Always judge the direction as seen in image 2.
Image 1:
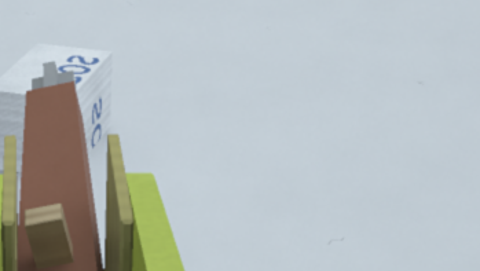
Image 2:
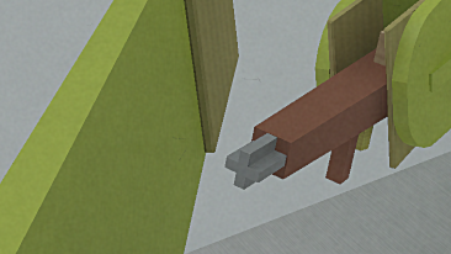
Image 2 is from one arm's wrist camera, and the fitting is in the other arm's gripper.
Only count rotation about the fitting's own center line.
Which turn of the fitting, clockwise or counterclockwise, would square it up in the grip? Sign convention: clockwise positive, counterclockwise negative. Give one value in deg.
-12.5
